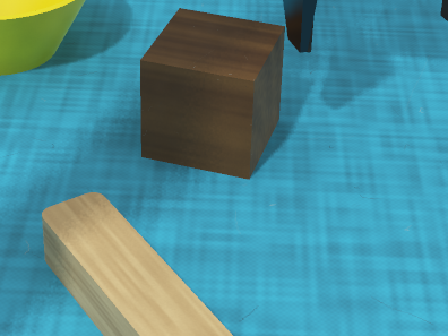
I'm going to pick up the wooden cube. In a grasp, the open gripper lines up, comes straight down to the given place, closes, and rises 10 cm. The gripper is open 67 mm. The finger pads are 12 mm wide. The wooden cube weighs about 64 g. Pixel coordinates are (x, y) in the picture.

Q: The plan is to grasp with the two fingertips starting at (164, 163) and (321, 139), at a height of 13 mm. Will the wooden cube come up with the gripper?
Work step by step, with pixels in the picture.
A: Way in: clear.
The fingers overlap it by 34 mm from their tips.
They meet a corner or a slope.
That's too steep for friction to hold.
Answer: No.
